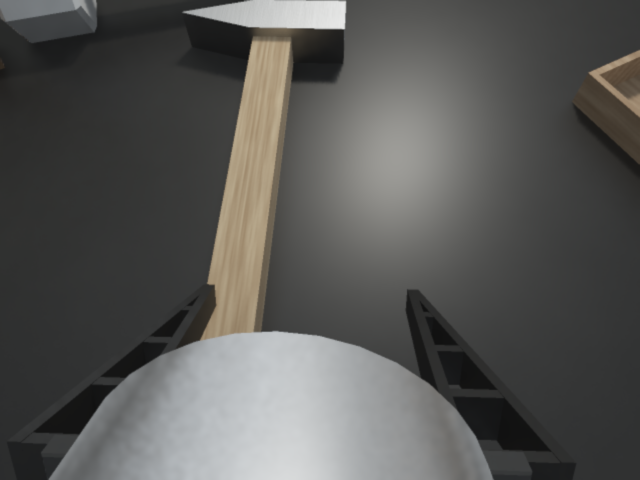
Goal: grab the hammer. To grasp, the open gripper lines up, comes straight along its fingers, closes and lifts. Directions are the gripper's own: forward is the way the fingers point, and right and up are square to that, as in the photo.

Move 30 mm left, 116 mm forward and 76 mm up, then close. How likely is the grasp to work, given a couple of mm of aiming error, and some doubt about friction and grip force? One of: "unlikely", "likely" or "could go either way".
unlikely

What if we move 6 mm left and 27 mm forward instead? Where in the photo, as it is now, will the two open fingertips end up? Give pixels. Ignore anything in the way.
[217, 266] and [384, 269]

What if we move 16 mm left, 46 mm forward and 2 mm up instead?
[204, 243] and [358, 247]

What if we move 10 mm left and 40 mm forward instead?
[216, 254] and [373, 257]

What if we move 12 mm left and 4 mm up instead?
[181, 285] and [372, 290]

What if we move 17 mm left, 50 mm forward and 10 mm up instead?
[203, 226] and [356, 229]

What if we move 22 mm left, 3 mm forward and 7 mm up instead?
[158, 271] and [346, 276]

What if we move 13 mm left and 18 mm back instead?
[165, 318] and [374, 324]
